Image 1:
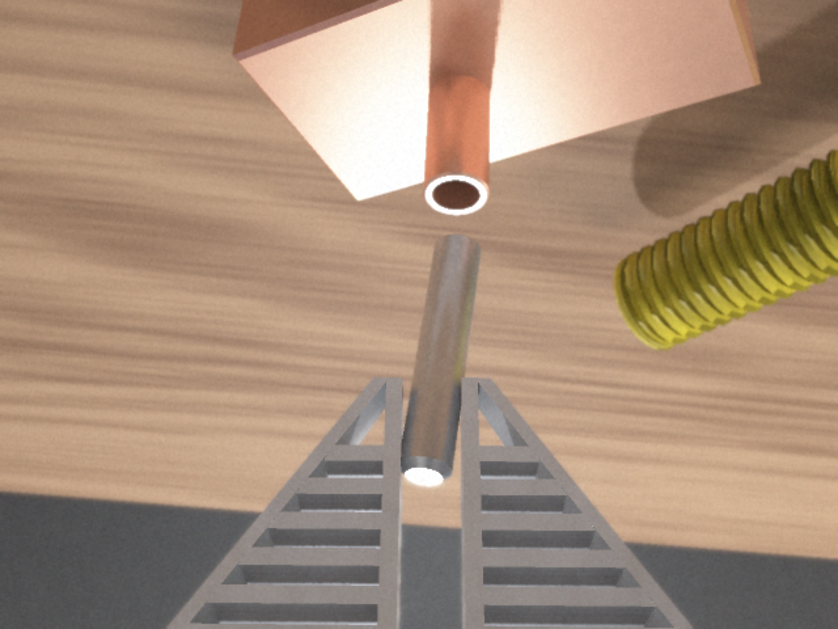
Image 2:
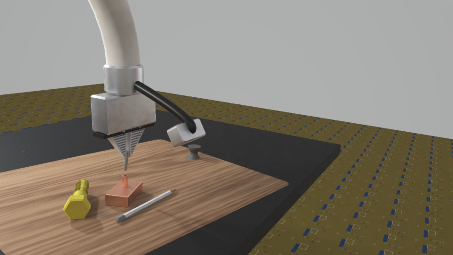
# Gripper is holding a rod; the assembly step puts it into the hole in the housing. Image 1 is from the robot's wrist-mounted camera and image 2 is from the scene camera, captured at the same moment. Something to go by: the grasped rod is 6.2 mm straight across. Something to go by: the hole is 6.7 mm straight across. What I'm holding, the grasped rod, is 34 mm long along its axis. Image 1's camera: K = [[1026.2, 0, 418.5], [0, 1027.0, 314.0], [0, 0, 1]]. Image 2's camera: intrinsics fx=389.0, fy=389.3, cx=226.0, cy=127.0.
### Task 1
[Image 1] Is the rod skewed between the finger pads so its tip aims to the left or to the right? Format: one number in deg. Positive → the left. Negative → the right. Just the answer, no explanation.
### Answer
-7
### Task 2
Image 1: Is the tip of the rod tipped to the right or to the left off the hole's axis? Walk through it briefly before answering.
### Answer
Tip at [458, 243]
30 mm back along its center line: [428, 447]
If it were straight, that would be at [452, 453]
The difference has a component of 24.0 px to the left
At about 8.66 px/mm, that's 24.0 / 8.66 = 2.8 mm
Its tail end leans asin(2.8 / 30) = 5° that way, so its tip points to the right
Answer: right
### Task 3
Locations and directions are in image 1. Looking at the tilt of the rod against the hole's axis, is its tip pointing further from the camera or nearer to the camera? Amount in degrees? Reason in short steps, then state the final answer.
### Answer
If it were straight, the rod would be seen about 54° from end-on
It's seen about 52° from end-on
Its tail end leans 54 - 52 = 2° nearer to the camera, so its tip points further from the camera
Answer: further, 2°
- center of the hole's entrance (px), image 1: [456, 195]
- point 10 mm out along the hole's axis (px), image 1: [454, 255]
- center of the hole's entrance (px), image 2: [125, 175]
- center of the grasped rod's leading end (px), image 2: [125, 170]
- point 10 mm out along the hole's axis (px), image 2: [125, 169]
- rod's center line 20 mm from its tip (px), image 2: [126, 158]
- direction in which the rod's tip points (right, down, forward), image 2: [-0.15, 0.97, 0.18]
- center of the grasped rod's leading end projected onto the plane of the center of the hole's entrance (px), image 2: [125, 175]
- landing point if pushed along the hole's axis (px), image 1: [460, 193]
